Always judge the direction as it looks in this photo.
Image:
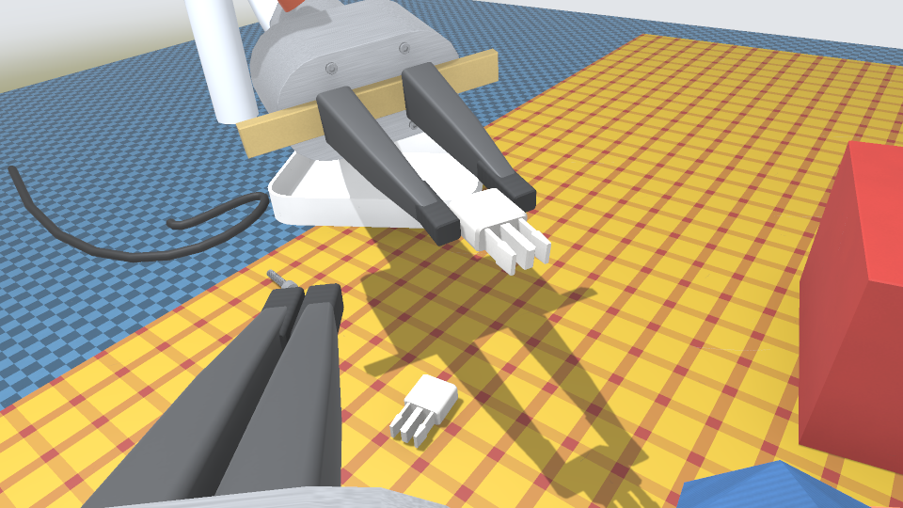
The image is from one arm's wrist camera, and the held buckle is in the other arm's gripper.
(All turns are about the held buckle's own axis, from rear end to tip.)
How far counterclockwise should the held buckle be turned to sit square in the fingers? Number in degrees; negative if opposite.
7
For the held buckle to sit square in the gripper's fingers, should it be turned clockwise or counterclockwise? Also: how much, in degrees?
7° counterclockwise
